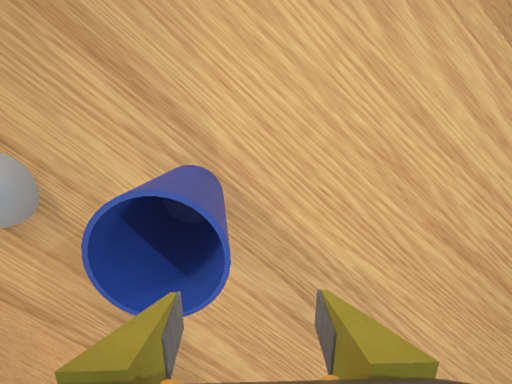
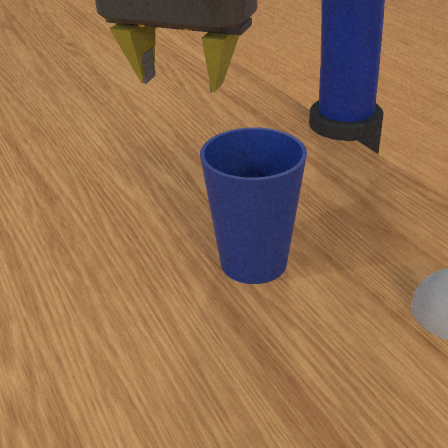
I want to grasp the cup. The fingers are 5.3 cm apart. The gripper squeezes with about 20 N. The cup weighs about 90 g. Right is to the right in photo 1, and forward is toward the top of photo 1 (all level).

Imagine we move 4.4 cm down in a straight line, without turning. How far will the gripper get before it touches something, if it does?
All the way
